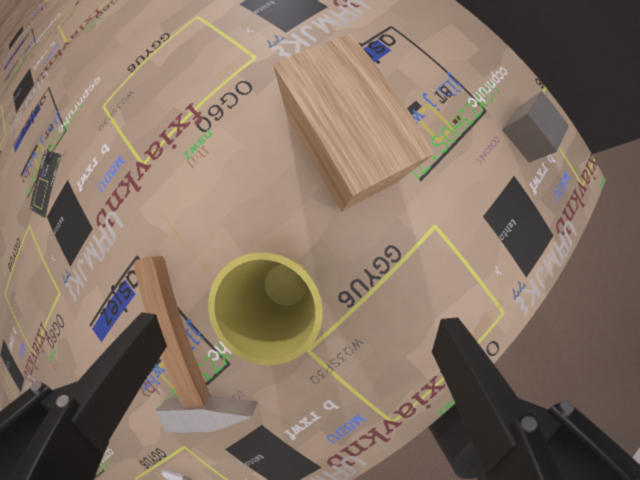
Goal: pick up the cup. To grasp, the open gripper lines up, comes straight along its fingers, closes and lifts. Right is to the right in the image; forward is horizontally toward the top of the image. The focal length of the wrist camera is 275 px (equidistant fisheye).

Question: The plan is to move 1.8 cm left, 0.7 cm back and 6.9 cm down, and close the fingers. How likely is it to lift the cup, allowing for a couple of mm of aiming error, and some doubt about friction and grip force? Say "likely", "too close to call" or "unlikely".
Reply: likely
